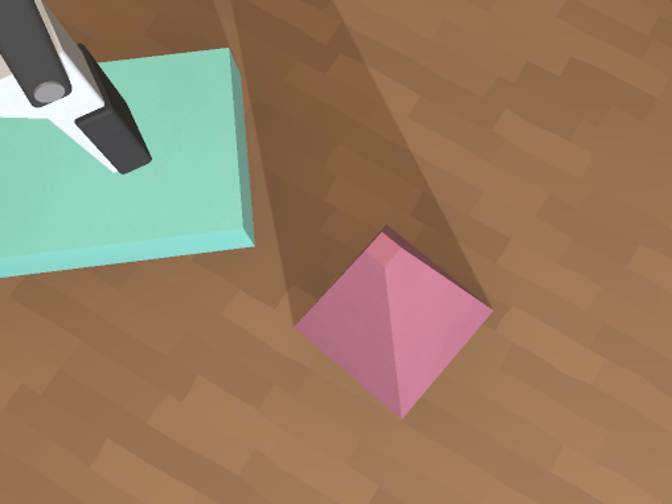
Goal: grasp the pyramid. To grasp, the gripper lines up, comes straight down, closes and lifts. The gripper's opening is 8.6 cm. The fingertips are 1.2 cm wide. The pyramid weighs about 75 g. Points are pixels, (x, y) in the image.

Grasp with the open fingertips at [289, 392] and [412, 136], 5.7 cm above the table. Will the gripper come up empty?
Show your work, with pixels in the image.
Way in: clear.
The fingers overlap it by 2.2 cm from their tips.
Width at the pads: 2.0 cm
Once gripped, the pads press on it about 20° from head-on.
Weight: about 75 g
Center of mass: [391, 303], 0.8 cm horizontally from the middle of where it's gripped
The pads can hold that.
Answer: No.
